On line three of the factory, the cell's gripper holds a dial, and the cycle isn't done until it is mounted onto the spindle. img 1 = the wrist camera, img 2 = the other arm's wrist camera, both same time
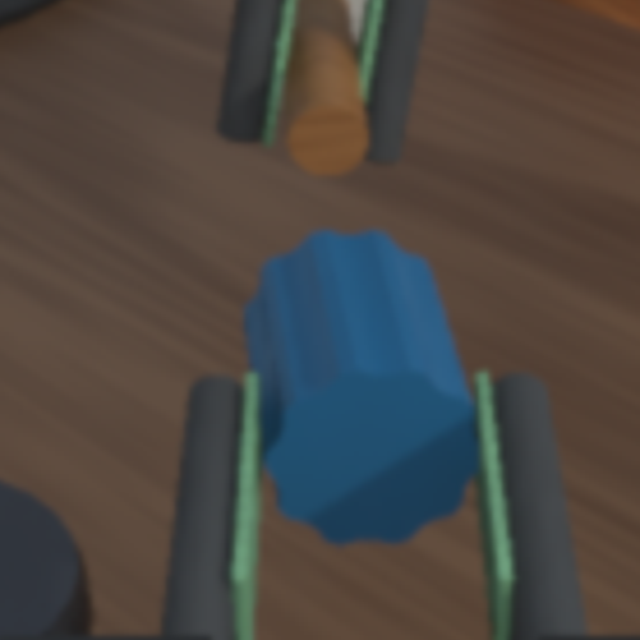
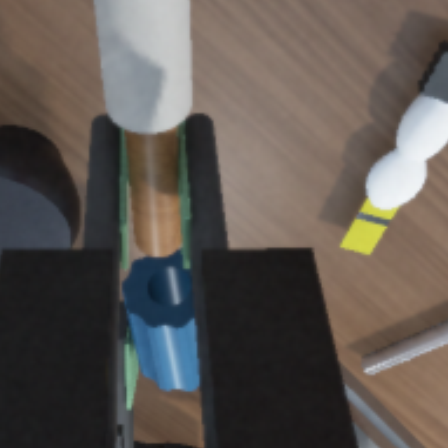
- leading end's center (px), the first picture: [342, 313]
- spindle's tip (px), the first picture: [328, 140]
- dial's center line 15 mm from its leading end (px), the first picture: [362, 401]
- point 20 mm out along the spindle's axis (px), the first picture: [337, 234]
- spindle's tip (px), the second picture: [158, 237]
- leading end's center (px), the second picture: [169, 286]
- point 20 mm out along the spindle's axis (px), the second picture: [162, 300]
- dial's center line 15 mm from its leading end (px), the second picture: [176, 327]
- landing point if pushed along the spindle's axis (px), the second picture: [164, 209]
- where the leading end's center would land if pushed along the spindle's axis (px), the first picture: [330, 191]
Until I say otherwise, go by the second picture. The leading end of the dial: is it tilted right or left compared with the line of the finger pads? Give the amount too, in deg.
left, 7 degrees
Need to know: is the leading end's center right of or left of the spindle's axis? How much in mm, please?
right, 1.4 mm
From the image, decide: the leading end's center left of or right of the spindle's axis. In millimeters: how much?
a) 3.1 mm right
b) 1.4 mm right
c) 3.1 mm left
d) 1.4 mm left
b
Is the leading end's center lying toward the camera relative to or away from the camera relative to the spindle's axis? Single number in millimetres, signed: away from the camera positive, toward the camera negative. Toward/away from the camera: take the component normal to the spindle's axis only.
+6.1
